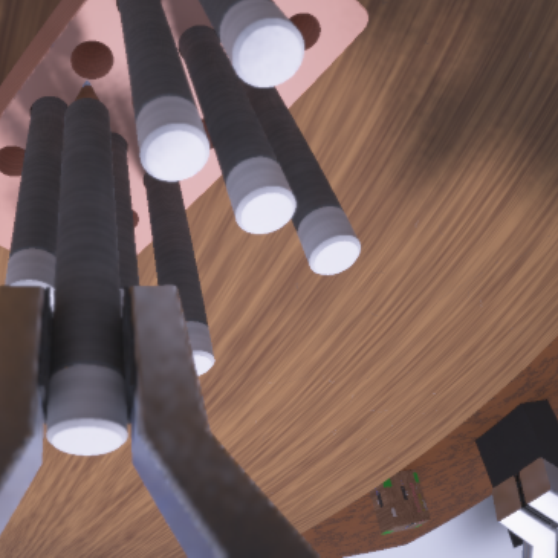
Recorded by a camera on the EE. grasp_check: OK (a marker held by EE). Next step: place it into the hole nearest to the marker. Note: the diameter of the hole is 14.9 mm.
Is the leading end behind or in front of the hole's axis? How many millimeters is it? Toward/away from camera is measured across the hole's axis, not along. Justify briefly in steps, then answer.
Leading end at x=87, y=82, hole at x=92, y=60
Gap along the axis ≈ 7.3 mm
Pushed straight in, it lands at x=87, y=72
Its miss has a component of 12.1 px away from the viewer
Scale that way ≈ 2.59 px/mm
Offset = 12.1 / 2.59 = 4.7 mm
Answer: Behind, 4.7 mm

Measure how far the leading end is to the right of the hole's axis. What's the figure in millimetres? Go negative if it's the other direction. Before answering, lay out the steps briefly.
Leading end at x=87, y=82, hole at x=92, y=60
Gap along the axis ≈ 7.3 mm
Pushed straight in, it lands at x=87, y=72
Its miss has a component of 5.1 px to the left
Scale that way ≈ 2.9 px/mm
Offset = 5.1 / 2.9 = 1.8 mm
Answer: -1.8

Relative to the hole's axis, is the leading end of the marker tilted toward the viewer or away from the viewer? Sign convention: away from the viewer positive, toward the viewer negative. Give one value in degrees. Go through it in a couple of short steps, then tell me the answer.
Leading end at x=87, y=82
50 mm back along its center line: x=87, y=172
If it were straight, that would be at x=87, y=172
The difference has a component of 0.0 px away from the viewer
At about 3.06 px/mm, that's 0.0 / 3.06 = 0.0 mm
Its rear end leans asin(0.0 / 50) = 0° that way
Answer: 0
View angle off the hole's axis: 26 degrees
